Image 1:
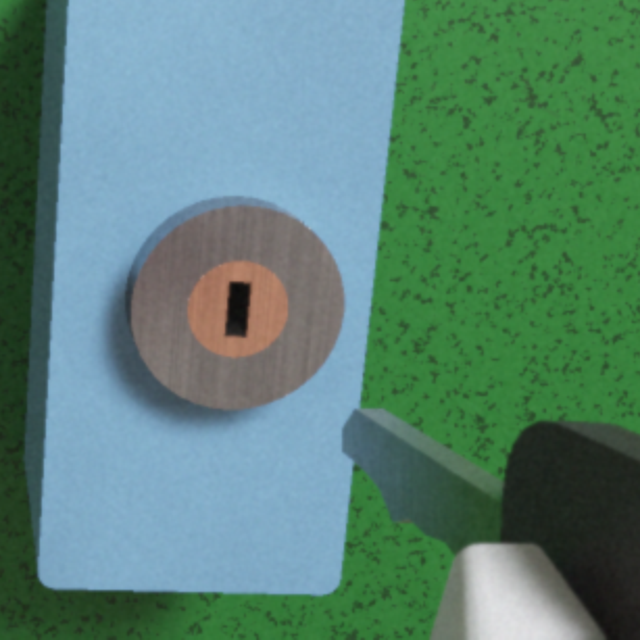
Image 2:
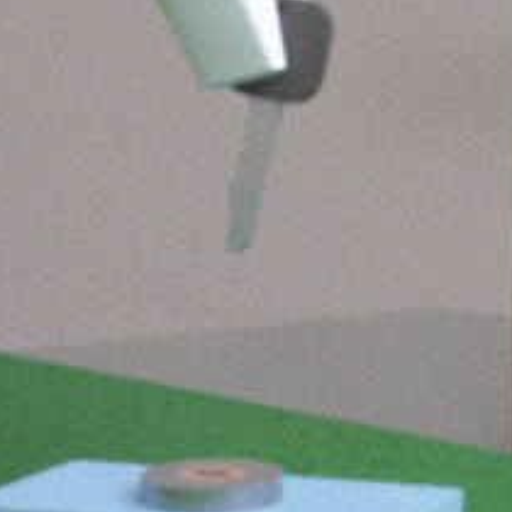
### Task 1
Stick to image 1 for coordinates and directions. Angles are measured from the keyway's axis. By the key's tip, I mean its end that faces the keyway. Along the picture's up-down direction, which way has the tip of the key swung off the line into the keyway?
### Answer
Downward

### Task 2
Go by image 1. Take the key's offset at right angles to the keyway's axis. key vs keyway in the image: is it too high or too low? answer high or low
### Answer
high
